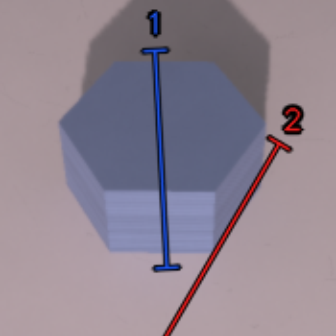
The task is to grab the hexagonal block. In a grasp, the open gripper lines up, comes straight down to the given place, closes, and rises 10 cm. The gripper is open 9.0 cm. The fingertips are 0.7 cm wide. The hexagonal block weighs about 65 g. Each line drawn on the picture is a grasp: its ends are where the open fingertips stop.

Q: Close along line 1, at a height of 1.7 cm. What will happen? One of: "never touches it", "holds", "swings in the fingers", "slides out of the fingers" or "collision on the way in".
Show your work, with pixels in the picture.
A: Open fingertips: (155, 50) and (166, 267)
Way in: clear.
The fingers overlap it by 1.1 cm from their tips.
Width at the pads: 5.4 cm
Once gripped, the pads press on it head-on.
Weight: about 65 g
Center of mass: (163, 155), 0.1 cm horizontally from the middle of where it's gripped
The pads can hold that.
Answer: holds
